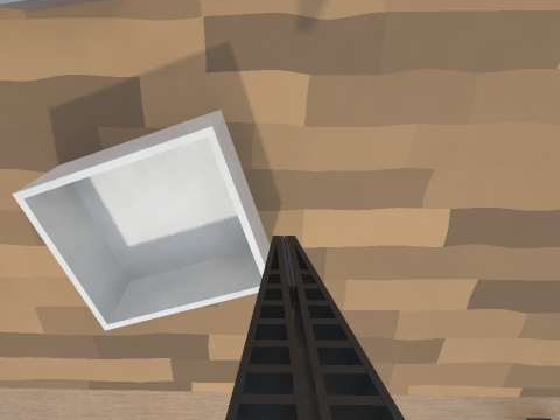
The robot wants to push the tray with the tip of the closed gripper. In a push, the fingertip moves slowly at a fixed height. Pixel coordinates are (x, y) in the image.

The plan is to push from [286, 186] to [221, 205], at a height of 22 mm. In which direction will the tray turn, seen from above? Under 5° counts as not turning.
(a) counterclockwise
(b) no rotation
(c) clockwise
b
